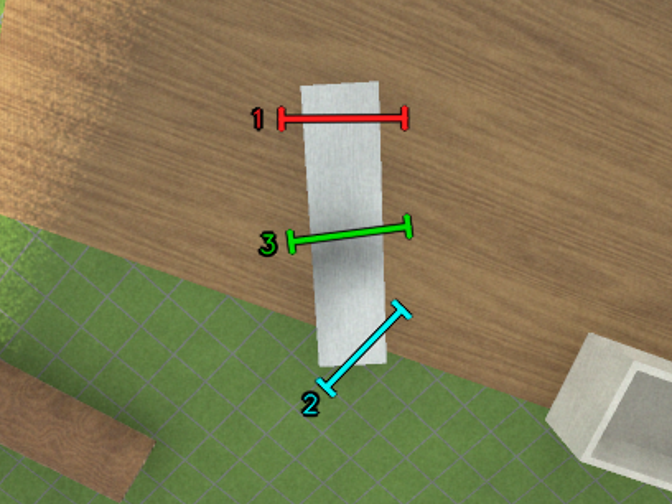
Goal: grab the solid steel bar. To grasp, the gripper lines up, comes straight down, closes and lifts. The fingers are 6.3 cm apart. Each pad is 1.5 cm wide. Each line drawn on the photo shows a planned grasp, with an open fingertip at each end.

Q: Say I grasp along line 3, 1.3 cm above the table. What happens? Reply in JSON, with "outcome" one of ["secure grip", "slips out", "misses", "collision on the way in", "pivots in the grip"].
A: {"outcome": "secure grip"}
